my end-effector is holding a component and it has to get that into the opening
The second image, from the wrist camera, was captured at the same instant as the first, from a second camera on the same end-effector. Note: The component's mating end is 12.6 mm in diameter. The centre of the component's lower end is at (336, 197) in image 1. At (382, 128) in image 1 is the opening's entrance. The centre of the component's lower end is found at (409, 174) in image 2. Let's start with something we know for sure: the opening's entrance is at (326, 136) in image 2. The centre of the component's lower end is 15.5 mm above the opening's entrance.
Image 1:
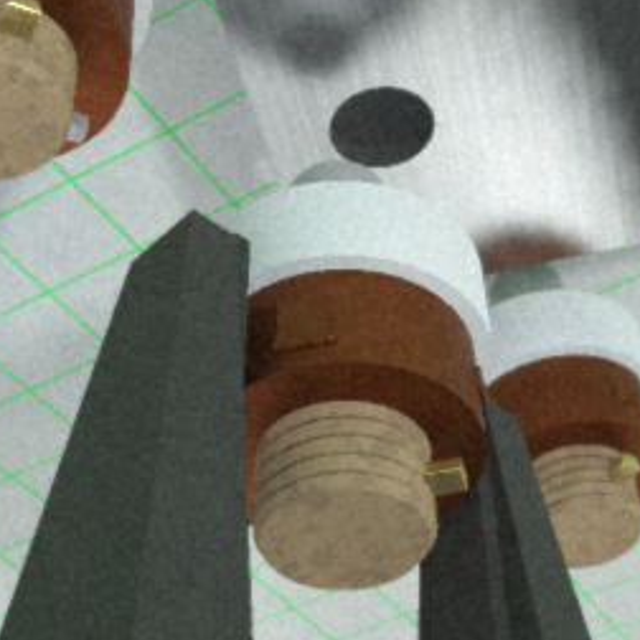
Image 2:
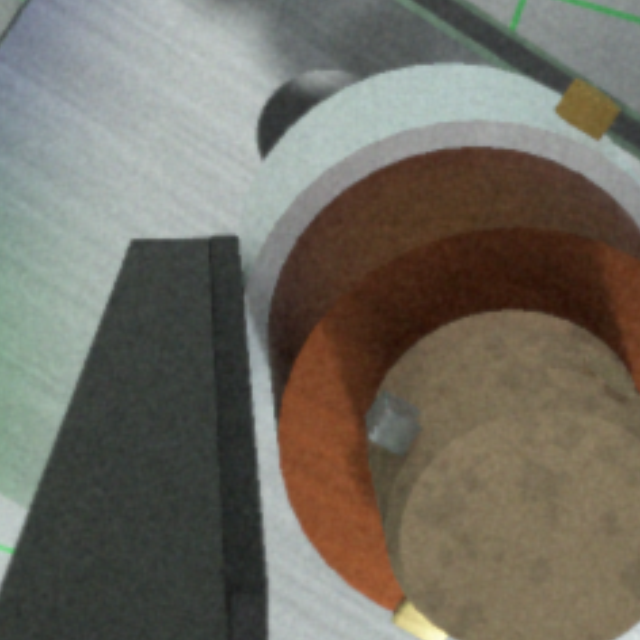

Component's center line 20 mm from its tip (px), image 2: (449, 283)
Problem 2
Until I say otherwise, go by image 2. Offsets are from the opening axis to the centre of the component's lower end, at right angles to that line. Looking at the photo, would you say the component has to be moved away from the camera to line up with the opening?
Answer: Yes
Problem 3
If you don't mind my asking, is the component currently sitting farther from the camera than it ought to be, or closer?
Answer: closer
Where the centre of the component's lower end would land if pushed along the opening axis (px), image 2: (396, 107)
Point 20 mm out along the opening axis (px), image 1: (398, 233)
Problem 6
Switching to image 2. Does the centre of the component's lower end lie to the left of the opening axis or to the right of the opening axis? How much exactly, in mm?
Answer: 7.3 mm right
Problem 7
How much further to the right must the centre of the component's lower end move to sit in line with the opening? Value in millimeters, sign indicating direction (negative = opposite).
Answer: -7.3
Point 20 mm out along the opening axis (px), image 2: (333, 228)
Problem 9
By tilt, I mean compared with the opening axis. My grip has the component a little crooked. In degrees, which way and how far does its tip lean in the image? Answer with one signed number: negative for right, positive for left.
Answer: 4°
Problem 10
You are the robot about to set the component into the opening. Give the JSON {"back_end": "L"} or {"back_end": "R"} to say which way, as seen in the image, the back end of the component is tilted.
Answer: {"back_end": "R"}
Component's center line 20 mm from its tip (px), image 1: (339, 314)
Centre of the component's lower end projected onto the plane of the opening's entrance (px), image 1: (328, 117)
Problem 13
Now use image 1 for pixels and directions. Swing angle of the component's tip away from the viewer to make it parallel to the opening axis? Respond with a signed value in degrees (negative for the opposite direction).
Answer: -2
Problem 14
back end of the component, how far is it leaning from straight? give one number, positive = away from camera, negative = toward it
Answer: -2°
